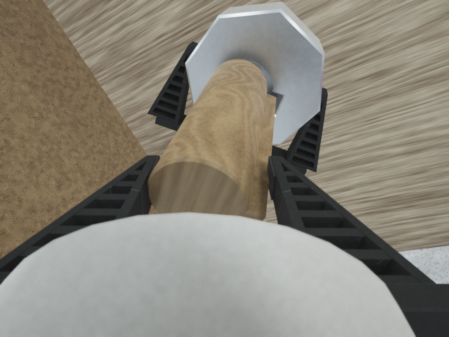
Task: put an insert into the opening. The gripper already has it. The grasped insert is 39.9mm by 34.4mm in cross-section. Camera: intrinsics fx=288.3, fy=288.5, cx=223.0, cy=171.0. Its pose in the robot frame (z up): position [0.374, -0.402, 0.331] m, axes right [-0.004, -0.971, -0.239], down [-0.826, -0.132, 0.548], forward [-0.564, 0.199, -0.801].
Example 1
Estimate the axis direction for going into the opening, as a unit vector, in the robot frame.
[0.02, 0.06, -1.00]
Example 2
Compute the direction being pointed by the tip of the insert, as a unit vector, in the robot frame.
[0.05, 0.06, -1.00]
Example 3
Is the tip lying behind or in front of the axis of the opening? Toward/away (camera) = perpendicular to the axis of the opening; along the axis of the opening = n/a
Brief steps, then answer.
Tip at (238, 88), opening at (242, 92)
Gap along the axis ≈ 10.5 mm
Pushed straight in, it lands at (240, 82)
Its miss has a component of 8.5 px toward the viewer
Scale that way ≈ 1.55 px/mm
Offset = 8.5 / 1.55 = 5.5 mm
Answer: in front
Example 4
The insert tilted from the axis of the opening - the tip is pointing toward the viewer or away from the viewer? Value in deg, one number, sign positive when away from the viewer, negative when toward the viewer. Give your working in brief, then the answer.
If it were straight, the insert would be seen about 21° from end-on
It's seen about 23° from end-on
Its tail end leans 23 - 21 = 2° away from the viewer, so its tip points toward the viewer
Answer: -2
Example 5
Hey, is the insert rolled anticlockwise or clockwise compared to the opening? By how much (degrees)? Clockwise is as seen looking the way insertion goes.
clockwise, 4 degrees
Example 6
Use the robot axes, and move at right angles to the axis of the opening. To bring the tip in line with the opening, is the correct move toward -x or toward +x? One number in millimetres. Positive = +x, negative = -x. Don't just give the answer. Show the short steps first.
Move to the right ≈ 3.3 mm, along [-0.33, -0.94, -0.06]
Move away from the viewer ≈ 5.5 mm, along [-0.94, 0.33, 0.00]
x: 3.3 × -0.33 + 5.5 × -0.94 = -6.3 mm
Answer: -6.3
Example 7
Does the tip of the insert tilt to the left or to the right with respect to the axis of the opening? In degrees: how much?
left, 1 degree
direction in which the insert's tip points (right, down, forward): [0.18, -0.60, 0.78]
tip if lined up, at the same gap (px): (240, 98)
